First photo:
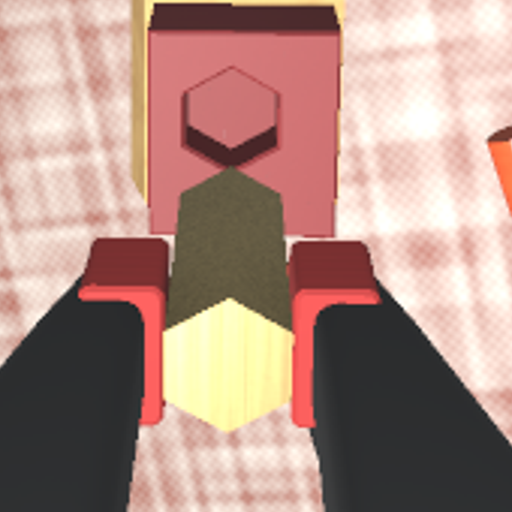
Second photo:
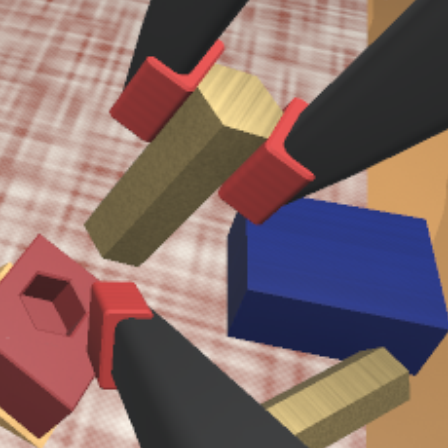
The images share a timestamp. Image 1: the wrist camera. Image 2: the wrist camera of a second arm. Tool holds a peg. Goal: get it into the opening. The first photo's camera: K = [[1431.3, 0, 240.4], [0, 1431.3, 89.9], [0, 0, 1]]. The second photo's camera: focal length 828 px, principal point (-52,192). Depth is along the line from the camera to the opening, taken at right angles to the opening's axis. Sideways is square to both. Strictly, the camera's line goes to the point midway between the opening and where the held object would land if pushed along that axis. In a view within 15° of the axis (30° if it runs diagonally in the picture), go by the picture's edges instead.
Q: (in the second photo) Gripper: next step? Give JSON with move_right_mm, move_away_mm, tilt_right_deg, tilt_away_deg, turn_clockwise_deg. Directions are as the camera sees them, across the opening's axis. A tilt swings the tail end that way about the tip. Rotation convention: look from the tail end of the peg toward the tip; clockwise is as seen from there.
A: {"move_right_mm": -0.3, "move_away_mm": 2.9, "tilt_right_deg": 0, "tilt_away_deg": 0, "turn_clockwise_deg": 0}
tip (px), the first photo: (230,221)
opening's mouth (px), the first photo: (231,120)
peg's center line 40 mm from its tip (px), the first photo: (228,359)
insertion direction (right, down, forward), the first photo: [0.00, -0.27, 0.96]
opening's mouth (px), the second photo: (54,303)
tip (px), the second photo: (119,234)
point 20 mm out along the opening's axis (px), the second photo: (91,262)
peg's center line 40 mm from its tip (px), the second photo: (234,106)
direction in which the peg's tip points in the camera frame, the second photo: [-0.30, 0.55, 0.78]
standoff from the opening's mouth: 35 mm
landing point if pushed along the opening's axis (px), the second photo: (48,312)
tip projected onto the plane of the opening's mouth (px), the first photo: (231,138)
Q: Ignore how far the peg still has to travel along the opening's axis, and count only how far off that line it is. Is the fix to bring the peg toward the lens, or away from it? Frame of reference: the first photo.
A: Toward the lens, 3 mm.
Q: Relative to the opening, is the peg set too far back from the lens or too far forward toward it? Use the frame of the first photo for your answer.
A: Too far back from the lens, 3 mm.
